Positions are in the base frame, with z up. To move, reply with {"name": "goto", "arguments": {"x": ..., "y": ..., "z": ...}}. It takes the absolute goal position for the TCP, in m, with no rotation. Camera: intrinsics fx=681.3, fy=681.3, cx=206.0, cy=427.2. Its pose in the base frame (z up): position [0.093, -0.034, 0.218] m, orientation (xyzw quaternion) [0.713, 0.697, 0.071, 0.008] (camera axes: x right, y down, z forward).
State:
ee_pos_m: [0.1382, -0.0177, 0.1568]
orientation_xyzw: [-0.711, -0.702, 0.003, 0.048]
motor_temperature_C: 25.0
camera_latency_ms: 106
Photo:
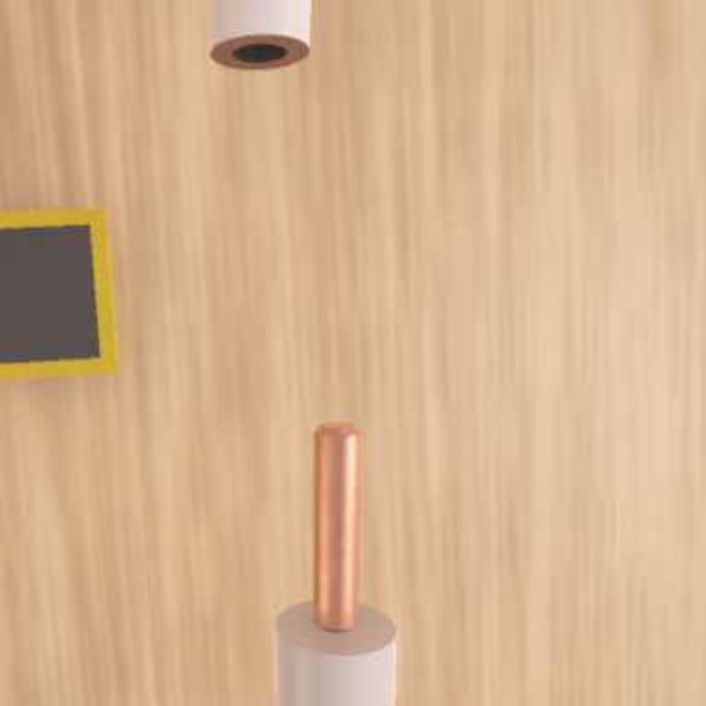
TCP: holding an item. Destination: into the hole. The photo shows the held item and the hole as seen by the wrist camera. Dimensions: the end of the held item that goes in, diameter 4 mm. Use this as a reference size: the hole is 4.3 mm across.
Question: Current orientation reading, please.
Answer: [-0.711, -0.702, 0.003, 0.048]

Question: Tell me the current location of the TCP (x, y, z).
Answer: [0.1382, -0.0177, 0.1568]
